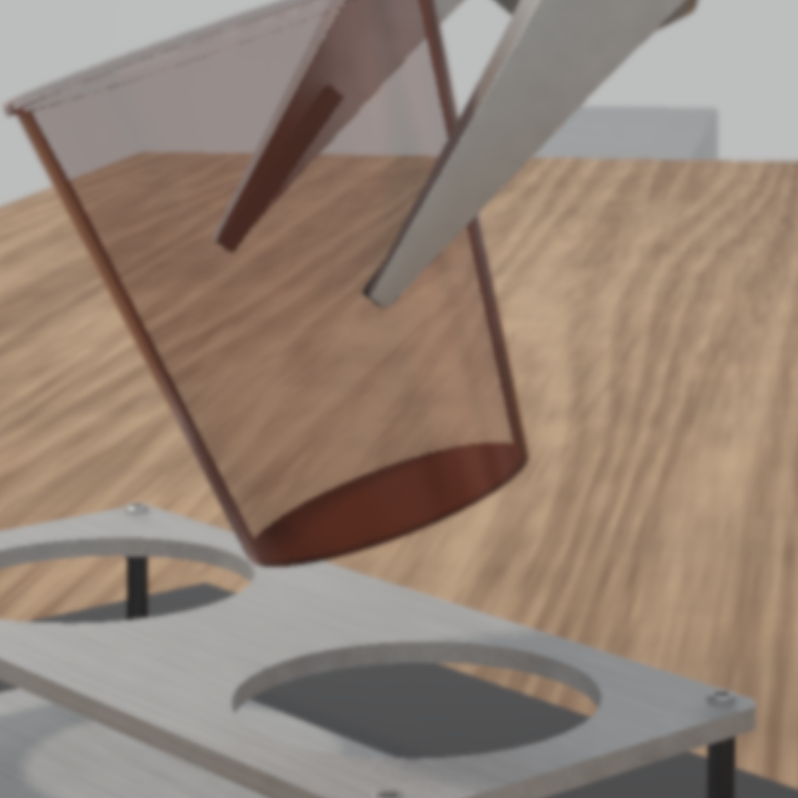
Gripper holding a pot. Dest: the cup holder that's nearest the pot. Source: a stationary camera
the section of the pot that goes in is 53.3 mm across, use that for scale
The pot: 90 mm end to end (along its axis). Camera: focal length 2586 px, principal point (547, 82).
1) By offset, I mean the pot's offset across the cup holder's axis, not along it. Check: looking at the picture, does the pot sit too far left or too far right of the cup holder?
Too far left
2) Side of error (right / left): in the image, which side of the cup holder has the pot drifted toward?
Left
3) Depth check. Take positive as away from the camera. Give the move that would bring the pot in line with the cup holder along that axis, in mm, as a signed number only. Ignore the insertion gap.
-12.1
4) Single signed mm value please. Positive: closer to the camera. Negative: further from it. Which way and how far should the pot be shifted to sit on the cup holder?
12.1
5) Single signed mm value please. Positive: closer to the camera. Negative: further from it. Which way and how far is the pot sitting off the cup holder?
-12.1
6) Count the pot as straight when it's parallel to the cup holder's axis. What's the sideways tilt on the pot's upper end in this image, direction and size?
Left, 19°
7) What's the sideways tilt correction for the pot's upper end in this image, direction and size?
Right, 19°
